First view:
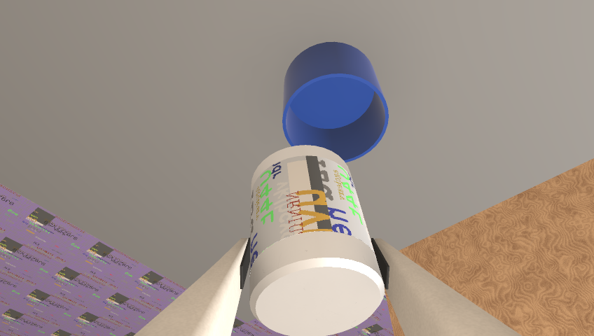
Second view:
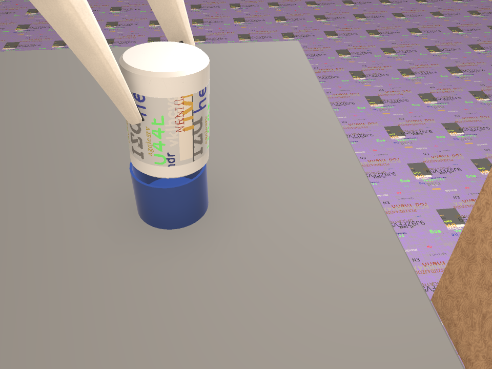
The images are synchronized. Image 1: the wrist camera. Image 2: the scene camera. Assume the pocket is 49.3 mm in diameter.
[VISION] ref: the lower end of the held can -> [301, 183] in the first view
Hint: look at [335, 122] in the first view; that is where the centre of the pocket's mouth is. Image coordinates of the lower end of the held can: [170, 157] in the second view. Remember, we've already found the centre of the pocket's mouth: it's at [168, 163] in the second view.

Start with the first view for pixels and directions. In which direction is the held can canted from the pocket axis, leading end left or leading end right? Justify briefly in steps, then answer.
Leading end at [301, 183]
50 mm back along its center line: [313, 269]
If it were straight, that would be at [303, 270]
The difference has a component of 10.2 px right
At about 2.64 px/mm, that's 10.2 / 2.64 = 3.9 mm
Its tail end leans asin(3.9 / 50) = 4° that way, so its leading end points left
Answer: Left
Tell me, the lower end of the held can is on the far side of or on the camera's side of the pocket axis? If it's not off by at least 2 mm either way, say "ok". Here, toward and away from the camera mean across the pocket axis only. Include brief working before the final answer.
The first view: leading end at [301, 183], pocket at [335, 122]
The second view: leading end at [170, 157], pocket at [168, 163]
Let g be the gap along the axis, d the offset away from the first view's camera, and s the offset to the right in the first view
s ≈ -19.0 mm
In the first view it looks 25.8 mm out along the axis: 0.54 g + 0.84 d + 0.08 s = 25.8
In the second view it looks 3.3 mm out along the axis: 0.79 g - 0.38 d + 0.48 s = 3.3
Solving: g = 24.0 mm, d = 17.1 mm
Answer: Far side
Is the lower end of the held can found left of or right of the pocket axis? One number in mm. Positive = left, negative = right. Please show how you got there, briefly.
Leading end at [301, 183], pocket at [335, 122]
Gap along the axis ≈ 23.7 mm
Pushed straight in, it lands at [300, 153]
Its miss has a component of 37.2 px left
Scale that way ≈ 1.96 px/mm
Offset = 37.2 / 1.96 = 19.0 mm
Answer: 19.0
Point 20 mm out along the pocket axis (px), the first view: [338, 146]
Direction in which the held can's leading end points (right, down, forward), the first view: [-0.08, -0.62, 0.78]
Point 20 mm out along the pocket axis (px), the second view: [165, 139]
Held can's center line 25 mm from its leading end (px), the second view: [168, 122]
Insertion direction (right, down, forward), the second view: [-0.01, 0.76, 0.65]
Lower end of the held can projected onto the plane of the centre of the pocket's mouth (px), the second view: [173, 186]
